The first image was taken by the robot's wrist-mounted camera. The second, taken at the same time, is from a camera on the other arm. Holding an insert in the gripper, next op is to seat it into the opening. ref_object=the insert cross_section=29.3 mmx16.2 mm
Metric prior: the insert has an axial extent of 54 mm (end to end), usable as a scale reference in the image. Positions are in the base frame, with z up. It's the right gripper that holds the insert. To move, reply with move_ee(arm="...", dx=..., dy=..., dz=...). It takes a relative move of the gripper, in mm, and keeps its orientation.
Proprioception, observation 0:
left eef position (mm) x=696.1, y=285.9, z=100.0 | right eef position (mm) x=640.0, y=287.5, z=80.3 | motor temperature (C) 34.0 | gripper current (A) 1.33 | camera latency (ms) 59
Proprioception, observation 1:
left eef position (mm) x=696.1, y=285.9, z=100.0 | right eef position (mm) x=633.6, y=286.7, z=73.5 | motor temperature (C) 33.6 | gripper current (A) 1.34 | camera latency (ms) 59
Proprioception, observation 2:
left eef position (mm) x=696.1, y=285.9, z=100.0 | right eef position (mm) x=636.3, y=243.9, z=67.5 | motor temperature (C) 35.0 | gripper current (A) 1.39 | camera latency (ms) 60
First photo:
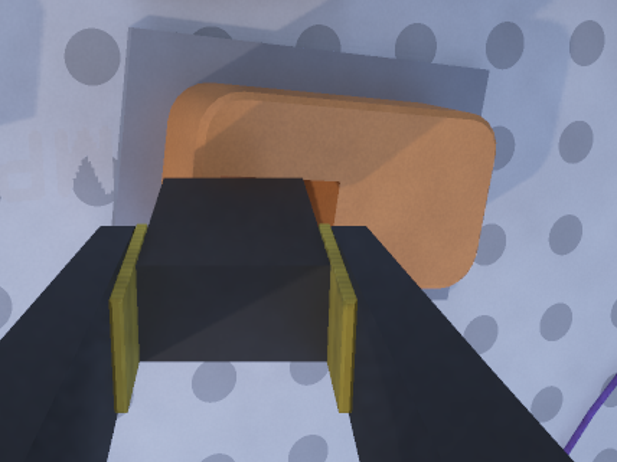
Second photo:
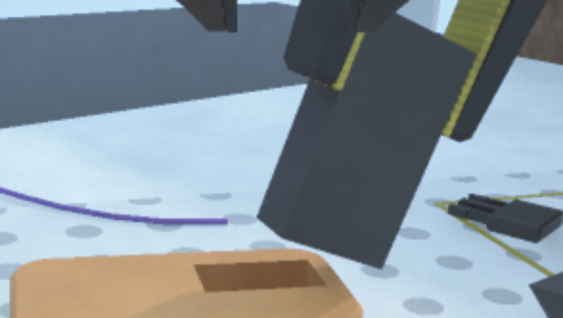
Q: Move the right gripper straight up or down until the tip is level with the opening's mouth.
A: move_ee(arm="right", dx=0.0, dy=0.0, dz=-8.2)
